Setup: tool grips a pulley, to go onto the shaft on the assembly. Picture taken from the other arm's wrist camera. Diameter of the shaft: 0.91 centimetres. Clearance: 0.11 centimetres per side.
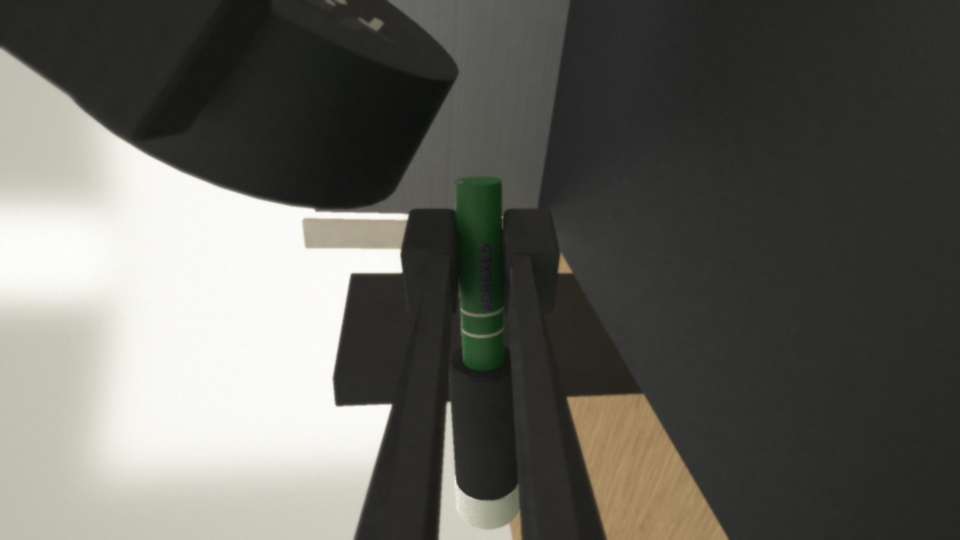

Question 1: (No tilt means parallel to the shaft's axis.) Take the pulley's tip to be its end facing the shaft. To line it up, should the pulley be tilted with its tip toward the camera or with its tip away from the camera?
Tilt it 19.0° with its tip toward the camera.
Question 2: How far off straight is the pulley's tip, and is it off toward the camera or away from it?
19.0°, away from the camera
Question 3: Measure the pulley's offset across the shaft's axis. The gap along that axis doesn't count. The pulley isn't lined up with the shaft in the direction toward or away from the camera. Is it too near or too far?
Too near
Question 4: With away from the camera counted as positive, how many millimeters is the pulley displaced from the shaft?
-7.5 mm
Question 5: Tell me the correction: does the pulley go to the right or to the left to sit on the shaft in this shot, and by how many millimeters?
To the right, 35.8 millimeters
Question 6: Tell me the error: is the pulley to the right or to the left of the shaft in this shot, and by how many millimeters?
To the left, 35.8 millimeters
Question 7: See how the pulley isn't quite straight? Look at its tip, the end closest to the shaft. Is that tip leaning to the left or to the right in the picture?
Left
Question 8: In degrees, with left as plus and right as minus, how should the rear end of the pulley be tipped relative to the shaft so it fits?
+29.7°
